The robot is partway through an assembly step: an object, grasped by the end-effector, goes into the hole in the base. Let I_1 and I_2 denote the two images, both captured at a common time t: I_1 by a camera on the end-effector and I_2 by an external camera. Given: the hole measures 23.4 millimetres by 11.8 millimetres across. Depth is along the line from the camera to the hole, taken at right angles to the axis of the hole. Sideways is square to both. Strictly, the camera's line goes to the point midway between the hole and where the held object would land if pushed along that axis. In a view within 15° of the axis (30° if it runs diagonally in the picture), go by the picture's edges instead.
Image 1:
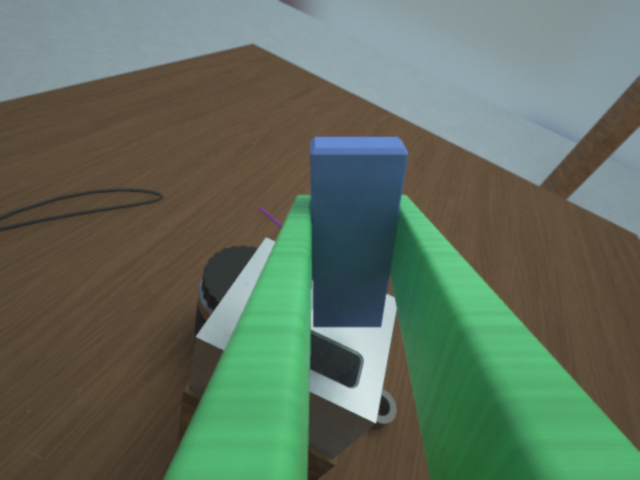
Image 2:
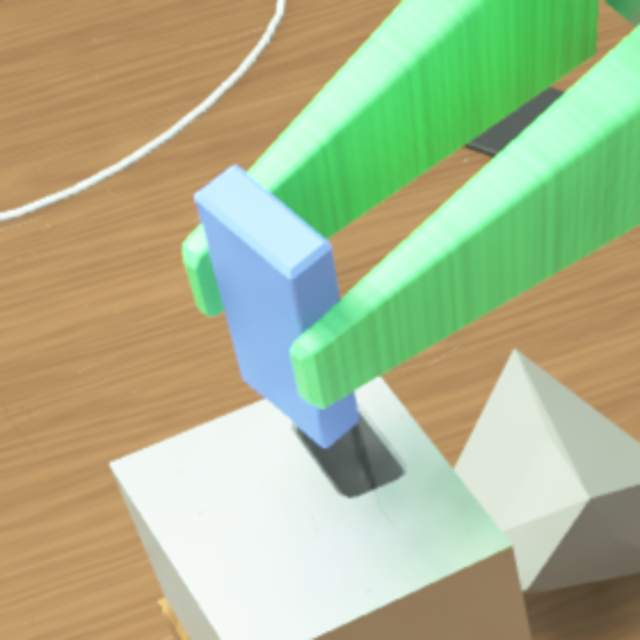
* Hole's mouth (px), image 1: (325, 355)
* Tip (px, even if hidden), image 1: (346, 318)
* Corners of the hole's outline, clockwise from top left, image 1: (299, 325), (363, 356), (355, 388), (285, 355)
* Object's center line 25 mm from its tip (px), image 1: (350, 254)
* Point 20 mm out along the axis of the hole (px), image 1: (348, 322)
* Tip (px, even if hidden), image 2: (301, 400)
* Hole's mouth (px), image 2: (348, 446)
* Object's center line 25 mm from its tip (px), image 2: (285, 325)
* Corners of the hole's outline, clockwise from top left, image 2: (291, 422), (350, 397), (407, 471), (346, 498)
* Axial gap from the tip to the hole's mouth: 14.1 mm
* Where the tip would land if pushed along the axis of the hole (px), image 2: (318, 458)
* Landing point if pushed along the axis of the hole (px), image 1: (331, 341)
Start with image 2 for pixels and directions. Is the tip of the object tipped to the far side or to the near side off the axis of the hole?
Far side
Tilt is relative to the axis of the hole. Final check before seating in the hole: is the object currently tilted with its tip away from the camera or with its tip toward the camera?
It is tilted with its tip 19.1° away from the camera.
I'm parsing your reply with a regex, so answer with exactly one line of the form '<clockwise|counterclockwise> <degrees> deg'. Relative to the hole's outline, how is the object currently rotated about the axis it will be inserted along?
counterclockwise 16.9 deg
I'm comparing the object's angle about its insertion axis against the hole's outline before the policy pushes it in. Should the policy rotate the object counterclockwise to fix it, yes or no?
No.
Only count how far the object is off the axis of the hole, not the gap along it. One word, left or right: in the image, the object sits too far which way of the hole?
left
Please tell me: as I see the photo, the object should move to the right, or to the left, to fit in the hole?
To the right
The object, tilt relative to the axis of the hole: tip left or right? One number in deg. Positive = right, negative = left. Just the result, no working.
-2.5
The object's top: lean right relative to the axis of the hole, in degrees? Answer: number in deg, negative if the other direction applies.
+2.5
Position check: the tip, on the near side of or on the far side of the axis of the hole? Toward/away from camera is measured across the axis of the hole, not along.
Near side
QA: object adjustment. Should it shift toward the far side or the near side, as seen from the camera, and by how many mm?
Far side, 1.2 mm
